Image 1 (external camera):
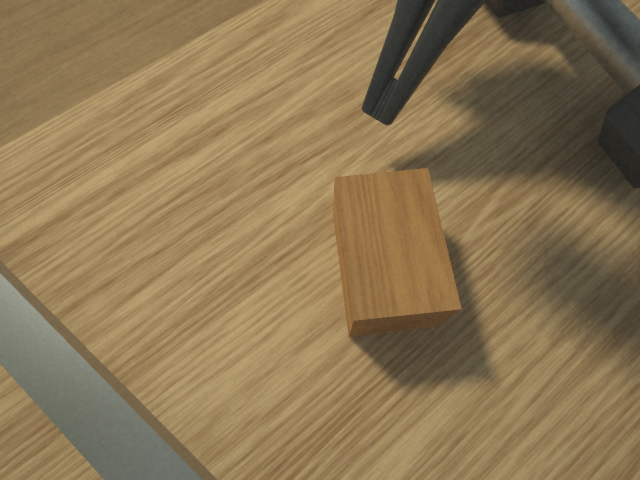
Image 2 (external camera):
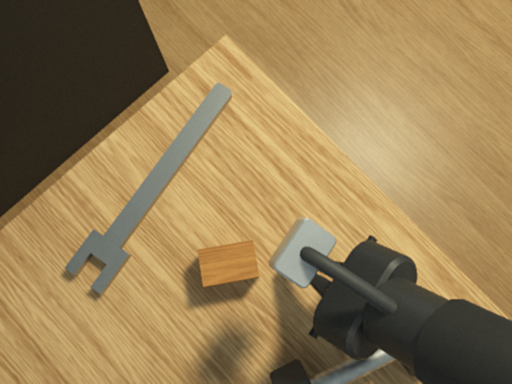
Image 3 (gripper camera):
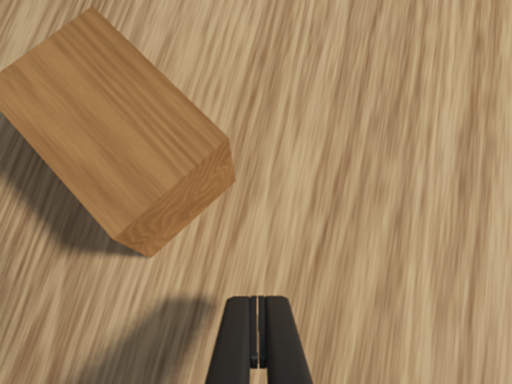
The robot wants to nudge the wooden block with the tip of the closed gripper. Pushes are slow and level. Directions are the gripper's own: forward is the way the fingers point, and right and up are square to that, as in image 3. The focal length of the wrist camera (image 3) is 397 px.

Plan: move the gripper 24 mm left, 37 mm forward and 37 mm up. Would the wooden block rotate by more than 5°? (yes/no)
yes

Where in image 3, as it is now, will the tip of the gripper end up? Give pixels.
(179, 129)

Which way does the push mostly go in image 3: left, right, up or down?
up

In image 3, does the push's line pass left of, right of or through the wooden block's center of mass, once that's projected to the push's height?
Right of it
